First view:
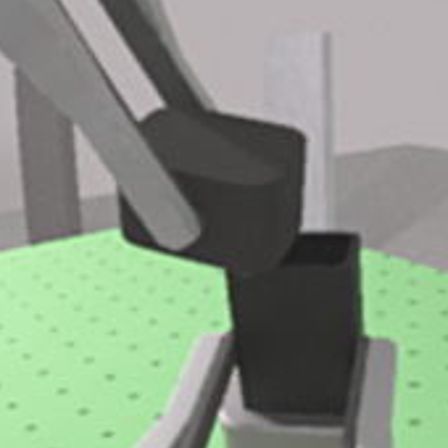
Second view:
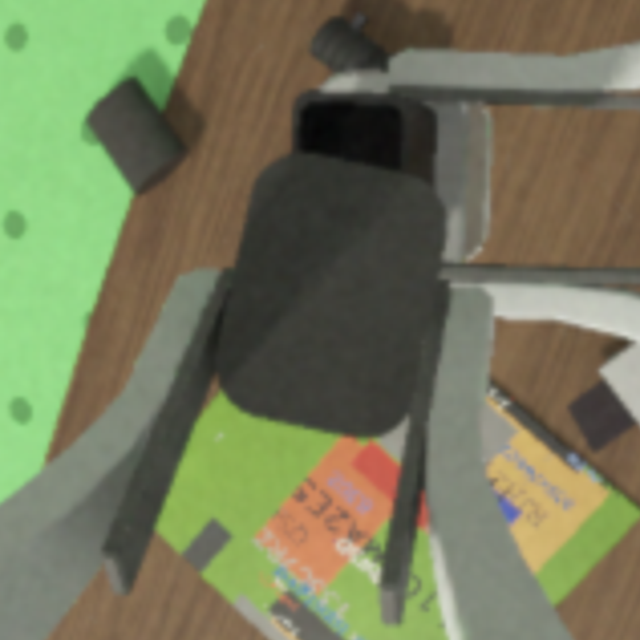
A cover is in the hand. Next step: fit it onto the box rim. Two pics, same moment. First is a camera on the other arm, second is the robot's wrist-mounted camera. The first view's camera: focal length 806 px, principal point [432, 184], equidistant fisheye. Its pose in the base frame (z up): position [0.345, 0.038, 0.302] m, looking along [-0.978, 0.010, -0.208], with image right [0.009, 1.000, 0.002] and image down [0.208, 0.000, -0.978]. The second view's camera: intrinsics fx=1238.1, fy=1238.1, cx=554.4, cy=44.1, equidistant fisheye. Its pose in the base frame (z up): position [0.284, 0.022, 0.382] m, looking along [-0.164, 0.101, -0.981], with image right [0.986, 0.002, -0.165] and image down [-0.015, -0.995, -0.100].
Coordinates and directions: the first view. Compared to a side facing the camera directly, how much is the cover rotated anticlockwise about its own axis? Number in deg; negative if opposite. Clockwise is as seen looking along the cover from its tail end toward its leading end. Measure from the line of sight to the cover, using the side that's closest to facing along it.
-25
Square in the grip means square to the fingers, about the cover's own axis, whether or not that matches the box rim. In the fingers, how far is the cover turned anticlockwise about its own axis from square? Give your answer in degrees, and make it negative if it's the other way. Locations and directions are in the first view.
-8
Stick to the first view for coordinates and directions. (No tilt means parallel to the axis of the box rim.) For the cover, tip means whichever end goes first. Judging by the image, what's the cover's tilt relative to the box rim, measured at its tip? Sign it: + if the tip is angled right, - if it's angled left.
-5°
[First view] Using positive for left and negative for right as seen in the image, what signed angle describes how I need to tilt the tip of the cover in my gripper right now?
-5°
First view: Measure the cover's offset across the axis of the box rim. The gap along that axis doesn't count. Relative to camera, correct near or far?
Near
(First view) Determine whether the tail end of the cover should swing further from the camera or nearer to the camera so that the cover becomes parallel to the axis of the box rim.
further
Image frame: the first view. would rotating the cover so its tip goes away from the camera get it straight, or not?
no
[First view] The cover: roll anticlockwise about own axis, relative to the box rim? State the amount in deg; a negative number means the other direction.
-9
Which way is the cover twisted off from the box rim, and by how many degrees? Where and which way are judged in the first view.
Clockwise, 9°
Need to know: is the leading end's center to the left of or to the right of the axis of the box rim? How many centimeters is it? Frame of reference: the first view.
left, 1.0 cm
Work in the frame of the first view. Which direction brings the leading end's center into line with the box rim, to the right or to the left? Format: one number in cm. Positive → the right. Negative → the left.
1.0
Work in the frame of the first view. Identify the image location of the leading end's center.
[212, 228]
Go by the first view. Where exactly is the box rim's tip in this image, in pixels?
[292, 248]
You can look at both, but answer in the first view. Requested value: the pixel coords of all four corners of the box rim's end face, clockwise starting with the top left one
[240, 229], [361, 231], [352, 268], [219, 265]
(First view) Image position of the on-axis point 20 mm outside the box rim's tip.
[282, 97]
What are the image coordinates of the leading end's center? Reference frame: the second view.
[336, 299]
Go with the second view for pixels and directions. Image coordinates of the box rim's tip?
[347, 181]
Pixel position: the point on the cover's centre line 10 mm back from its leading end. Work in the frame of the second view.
[332, 296]
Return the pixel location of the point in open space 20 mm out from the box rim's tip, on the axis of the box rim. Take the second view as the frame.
[300, 185]
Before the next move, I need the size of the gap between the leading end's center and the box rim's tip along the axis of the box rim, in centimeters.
0.3 cm
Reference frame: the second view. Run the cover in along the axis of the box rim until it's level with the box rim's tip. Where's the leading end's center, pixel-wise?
[342, 296]
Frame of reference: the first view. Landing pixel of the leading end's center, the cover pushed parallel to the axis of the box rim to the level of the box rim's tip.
[214, 245]
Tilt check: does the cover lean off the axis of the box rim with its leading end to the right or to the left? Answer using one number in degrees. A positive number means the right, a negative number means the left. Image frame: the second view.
-9
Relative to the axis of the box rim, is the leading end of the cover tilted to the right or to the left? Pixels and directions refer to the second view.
left
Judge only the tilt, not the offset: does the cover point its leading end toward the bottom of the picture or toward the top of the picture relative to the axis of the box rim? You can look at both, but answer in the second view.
down
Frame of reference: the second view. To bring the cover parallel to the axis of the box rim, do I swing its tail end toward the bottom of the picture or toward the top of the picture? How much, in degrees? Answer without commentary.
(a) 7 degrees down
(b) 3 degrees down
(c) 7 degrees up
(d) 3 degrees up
a
